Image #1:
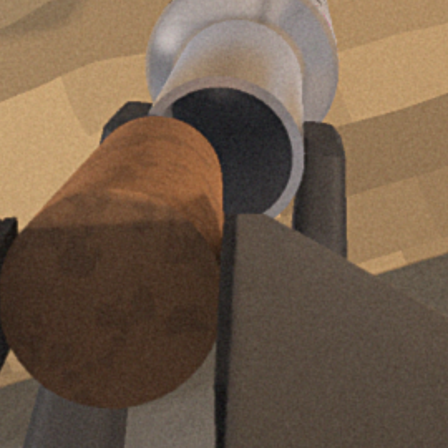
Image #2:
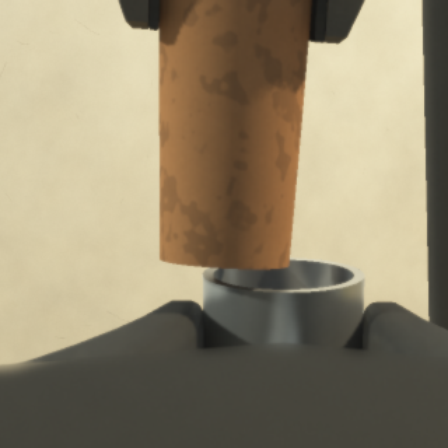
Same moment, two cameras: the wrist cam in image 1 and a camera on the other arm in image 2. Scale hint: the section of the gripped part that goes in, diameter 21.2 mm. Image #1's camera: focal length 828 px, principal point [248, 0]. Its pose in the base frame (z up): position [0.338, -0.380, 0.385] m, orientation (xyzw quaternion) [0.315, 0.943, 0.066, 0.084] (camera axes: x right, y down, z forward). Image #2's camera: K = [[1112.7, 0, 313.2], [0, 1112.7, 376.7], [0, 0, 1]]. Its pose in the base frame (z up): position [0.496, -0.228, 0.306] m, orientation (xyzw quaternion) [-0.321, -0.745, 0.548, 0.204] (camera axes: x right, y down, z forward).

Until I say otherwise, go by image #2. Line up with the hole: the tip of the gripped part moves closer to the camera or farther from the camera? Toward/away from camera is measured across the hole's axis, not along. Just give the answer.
farther
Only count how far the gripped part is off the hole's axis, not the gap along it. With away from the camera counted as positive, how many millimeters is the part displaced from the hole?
-3.7 mm
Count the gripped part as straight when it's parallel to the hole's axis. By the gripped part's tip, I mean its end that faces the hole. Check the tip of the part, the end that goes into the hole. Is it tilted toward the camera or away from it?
Toward the camera
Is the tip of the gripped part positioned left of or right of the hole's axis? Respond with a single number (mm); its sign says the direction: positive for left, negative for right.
+9.1
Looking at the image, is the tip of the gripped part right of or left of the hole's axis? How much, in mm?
9.1 mm left
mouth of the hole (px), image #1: [219, 157]
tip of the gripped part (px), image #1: [156, 181]
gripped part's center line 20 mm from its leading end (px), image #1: [138, 226]
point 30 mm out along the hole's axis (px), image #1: [197, 250]
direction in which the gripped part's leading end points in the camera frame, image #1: [0.00, -0.06, 1.00]
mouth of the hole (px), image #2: [283, 273]
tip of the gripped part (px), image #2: [224, 262]
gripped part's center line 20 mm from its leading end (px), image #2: [230, 128]
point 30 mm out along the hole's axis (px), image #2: [285, 76]
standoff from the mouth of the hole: 2.6 mm
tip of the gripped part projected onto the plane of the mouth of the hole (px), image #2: [224, 278]
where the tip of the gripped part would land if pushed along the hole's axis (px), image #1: [158, 174]
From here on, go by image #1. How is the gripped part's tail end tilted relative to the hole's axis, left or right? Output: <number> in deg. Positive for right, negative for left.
+1.2
